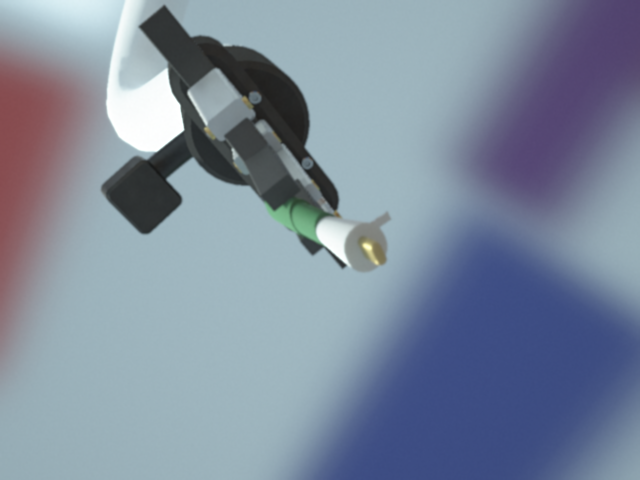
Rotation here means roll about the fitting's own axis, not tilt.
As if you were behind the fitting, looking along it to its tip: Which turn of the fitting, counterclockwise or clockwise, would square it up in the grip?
Clockwise
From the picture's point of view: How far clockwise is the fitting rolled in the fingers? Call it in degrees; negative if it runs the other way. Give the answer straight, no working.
10.7
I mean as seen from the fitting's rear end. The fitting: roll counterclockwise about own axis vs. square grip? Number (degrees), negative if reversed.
10.7
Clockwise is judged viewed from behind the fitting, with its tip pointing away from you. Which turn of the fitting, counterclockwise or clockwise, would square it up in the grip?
Clockwise
